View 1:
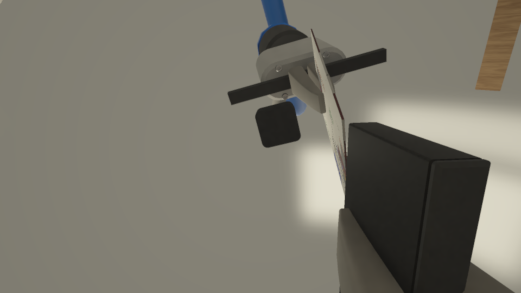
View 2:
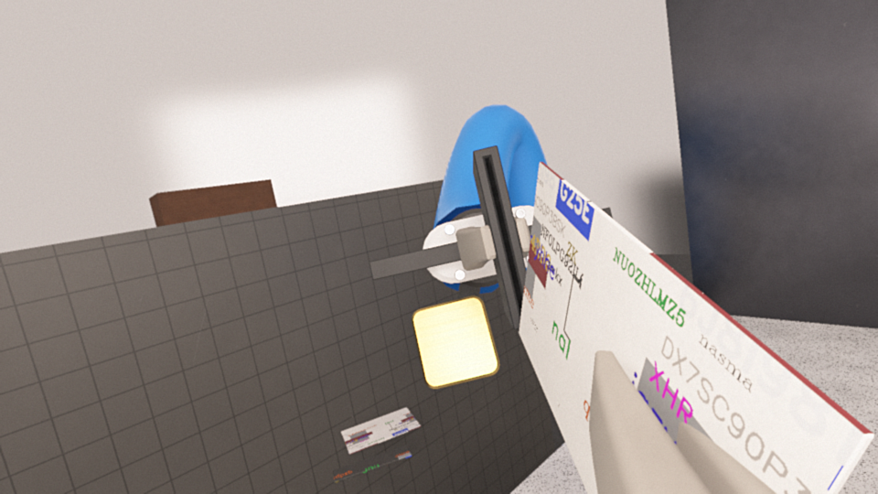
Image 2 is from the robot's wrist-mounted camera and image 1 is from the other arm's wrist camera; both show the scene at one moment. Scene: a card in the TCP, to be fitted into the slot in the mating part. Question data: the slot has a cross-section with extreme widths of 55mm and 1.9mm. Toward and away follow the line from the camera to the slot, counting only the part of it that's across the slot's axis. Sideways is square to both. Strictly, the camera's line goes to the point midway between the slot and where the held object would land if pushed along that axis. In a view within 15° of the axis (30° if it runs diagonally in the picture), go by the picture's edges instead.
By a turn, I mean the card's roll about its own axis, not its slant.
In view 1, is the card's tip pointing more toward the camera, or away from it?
Toward

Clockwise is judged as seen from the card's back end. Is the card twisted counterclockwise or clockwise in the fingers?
Clockwise

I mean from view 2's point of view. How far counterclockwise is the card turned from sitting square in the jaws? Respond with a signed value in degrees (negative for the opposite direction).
-2
